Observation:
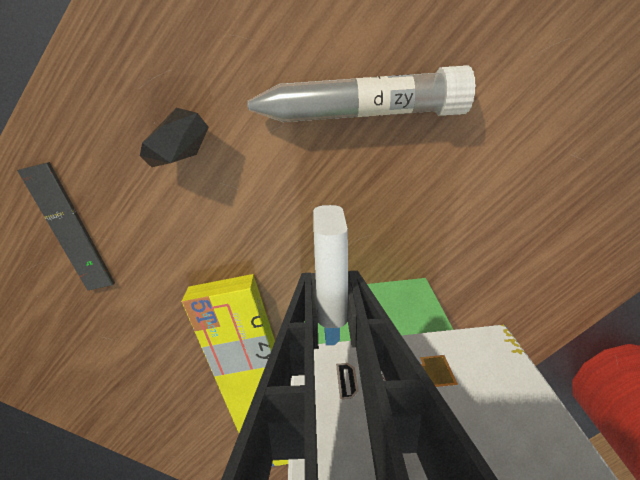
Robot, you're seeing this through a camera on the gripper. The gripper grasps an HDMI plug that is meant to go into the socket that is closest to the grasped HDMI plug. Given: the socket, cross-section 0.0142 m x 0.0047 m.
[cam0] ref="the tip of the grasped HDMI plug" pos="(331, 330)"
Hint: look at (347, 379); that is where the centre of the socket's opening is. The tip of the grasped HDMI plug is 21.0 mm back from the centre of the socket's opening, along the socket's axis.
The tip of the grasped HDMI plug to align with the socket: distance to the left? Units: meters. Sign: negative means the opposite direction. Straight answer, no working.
-0.0034
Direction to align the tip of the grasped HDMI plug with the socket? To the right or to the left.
right
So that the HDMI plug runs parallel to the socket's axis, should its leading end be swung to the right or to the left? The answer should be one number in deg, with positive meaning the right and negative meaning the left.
4
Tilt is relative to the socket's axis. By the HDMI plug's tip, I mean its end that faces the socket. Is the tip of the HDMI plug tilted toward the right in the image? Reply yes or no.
no
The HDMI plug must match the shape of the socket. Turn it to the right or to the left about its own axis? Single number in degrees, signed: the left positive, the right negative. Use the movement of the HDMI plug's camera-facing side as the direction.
0
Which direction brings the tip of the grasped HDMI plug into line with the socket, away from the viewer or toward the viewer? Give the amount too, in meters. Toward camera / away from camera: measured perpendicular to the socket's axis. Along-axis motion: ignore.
0.0006 m toward
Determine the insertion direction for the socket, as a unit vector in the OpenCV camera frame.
[0.10, 0.89, 0.44]
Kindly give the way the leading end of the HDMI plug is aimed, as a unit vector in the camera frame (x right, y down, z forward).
[0.03, 0.89, 0.45]
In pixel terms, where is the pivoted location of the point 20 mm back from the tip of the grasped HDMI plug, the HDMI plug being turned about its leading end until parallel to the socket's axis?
(325, 276)
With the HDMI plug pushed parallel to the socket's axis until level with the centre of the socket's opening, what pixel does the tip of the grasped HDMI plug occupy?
(336, 379)
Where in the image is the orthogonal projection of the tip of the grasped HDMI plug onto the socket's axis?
(342, 330)
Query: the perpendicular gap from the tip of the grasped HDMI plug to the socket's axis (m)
0.0035
